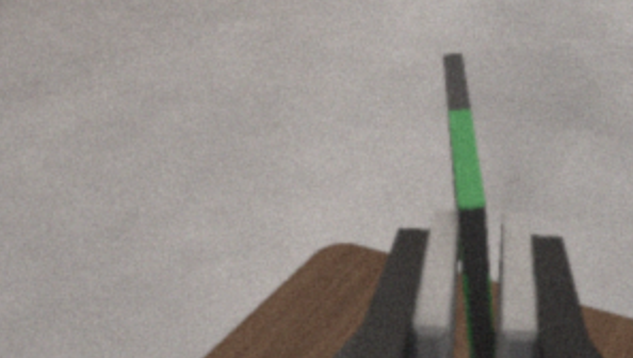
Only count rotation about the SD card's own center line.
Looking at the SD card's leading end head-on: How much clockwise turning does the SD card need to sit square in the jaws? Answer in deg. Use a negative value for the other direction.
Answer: -6.0
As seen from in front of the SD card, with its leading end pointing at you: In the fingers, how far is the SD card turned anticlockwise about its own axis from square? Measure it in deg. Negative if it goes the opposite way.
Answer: -6.0
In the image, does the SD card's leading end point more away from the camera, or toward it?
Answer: Away
